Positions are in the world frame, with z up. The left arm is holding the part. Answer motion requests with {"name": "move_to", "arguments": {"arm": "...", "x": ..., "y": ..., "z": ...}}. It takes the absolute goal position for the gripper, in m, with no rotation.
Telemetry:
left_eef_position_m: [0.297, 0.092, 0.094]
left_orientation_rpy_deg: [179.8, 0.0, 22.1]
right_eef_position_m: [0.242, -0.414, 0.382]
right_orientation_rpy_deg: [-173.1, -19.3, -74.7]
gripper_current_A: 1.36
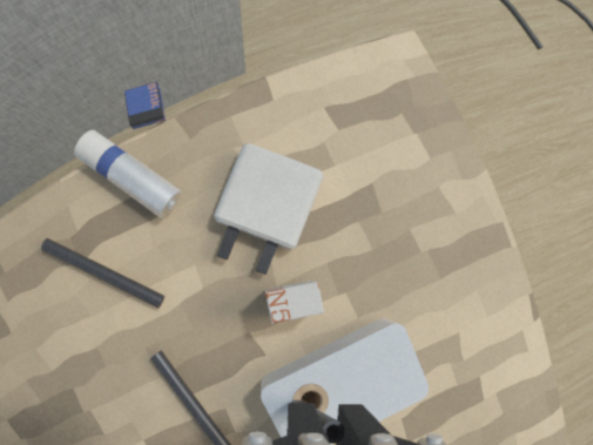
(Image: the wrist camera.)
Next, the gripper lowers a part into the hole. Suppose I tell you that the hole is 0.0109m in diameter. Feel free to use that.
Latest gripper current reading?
1.36 A
